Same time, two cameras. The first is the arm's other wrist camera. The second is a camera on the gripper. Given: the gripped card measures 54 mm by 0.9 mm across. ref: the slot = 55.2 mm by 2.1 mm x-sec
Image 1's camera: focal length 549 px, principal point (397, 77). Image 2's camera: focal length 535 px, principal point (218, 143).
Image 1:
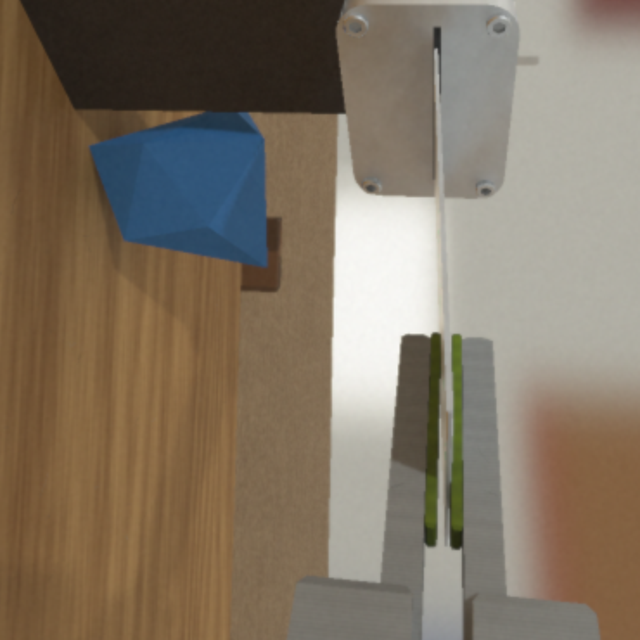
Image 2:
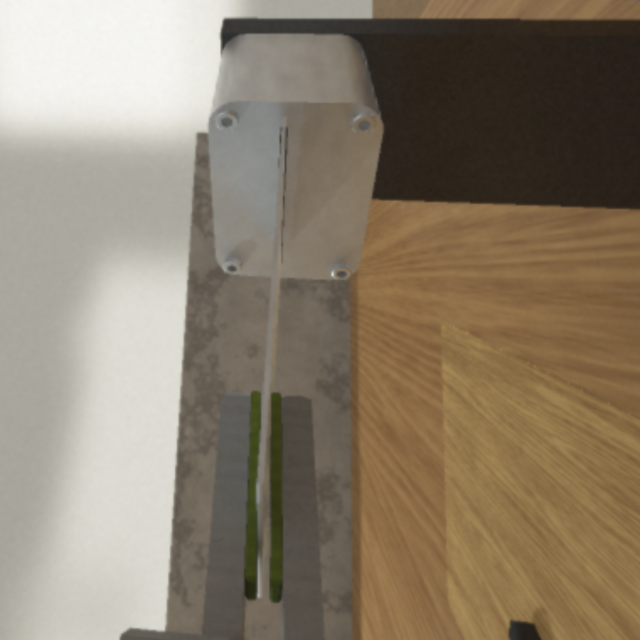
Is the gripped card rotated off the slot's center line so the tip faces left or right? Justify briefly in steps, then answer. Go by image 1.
Tip at (436, 129)
50 mm back along its center line: (441, 286)
If it were straight, that would be at (432, 287)
The difference has a component of 8.8 px right
At about 4.79 px/mm, that's 8.8 / 4.79 = 1.8 mm
Its tail end leans asin(1.8 / 50) = 2° that way, so its tip points left
Answer: left
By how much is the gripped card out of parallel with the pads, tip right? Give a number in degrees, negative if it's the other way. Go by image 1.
-3
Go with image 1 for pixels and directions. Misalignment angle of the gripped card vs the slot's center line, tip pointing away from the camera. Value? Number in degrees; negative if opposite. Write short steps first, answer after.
If it were straight, the gripped card would be seen about 42° from end-on
It's seen about 41° from end-on
Its tail end leans 42 - 41 = 1° towards the camera, so its tip points away from the camera
Answer: 1
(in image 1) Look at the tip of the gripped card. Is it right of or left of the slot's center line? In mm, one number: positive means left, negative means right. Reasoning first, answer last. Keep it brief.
Tip at (436, 129), slot at (436, 111)
Gap along the axis ≈ 1.6 mm
Pushed straight in, it lands at (436, 125)
Its miss has a component of 0.1 px left
Scale that way ≈ 3.55 px/mm
Offset = 0.1 / 3.55 = 0.0 mm
Answer: 0.0
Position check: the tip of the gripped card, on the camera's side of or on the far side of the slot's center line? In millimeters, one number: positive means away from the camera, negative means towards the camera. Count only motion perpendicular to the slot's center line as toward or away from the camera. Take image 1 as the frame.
5.2
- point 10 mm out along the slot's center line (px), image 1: (436, 135)
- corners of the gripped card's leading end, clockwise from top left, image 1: (434, 53), (437, 52), (438, 191), (435, 191)
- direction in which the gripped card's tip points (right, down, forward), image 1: [0.04, -0.58, 0.81]
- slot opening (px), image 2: (281, 203)
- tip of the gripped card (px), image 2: (281, 193)
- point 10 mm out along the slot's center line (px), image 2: (280, 227)
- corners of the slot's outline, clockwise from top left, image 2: (280, 128), (287, 128), (281, 264), (275, 264)
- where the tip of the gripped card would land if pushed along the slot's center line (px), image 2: (281, 190)
